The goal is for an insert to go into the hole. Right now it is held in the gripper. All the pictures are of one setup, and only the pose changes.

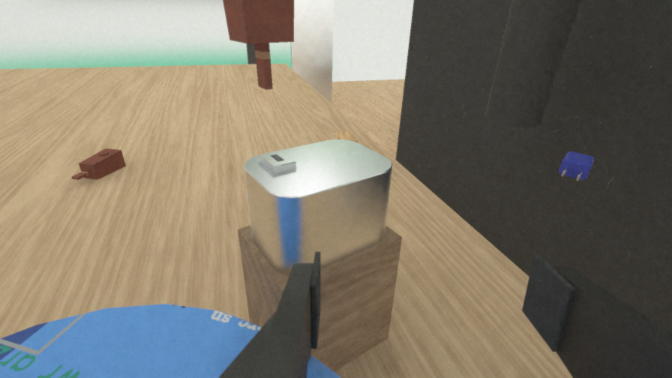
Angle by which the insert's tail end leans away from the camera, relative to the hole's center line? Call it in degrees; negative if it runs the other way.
1

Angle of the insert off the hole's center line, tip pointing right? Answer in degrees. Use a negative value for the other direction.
1

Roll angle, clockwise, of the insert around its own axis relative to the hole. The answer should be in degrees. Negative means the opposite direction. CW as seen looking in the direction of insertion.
0

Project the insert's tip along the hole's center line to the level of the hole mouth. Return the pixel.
(270, 163)

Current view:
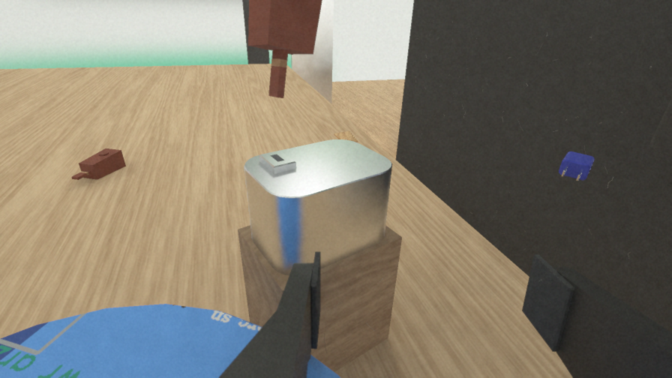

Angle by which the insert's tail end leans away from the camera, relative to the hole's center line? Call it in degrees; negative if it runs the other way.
12

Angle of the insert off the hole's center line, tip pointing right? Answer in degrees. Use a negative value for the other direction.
-9

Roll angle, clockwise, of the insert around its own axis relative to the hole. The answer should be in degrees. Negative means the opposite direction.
1

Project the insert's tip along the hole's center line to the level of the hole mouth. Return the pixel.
(280, 169)

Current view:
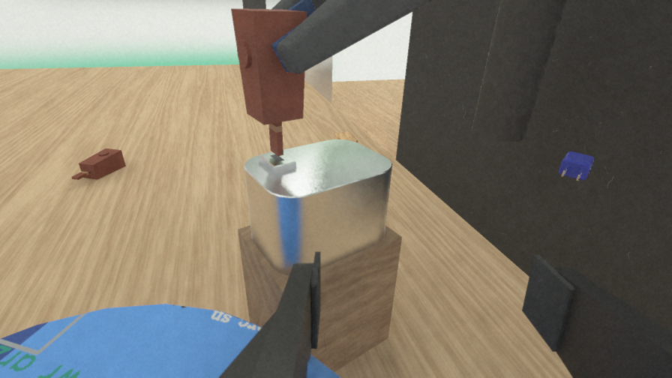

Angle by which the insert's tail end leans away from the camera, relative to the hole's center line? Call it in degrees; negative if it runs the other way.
0

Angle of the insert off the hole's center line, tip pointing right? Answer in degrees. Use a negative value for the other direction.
0

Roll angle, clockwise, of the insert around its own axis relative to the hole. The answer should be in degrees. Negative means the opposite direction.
0

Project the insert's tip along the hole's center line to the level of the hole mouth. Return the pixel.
(277, 157)

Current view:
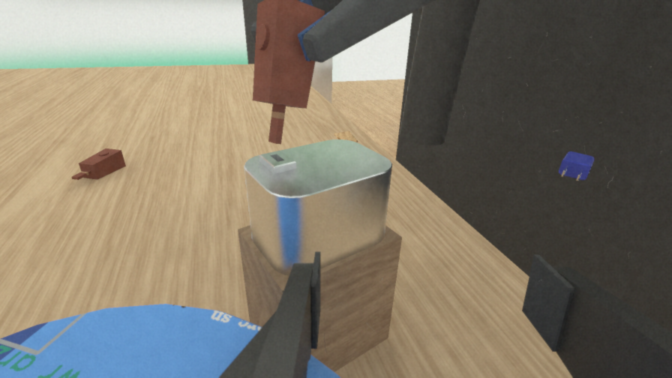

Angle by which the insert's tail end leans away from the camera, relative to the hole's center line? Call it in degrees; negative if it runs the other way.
17

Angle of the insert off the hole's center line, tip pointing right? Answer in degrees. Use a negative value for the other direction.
-10

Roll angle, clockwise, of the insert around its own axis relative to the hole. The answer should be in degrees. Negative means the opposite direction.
1

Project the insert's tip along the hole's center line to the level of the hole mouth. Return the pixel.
(275, 156)
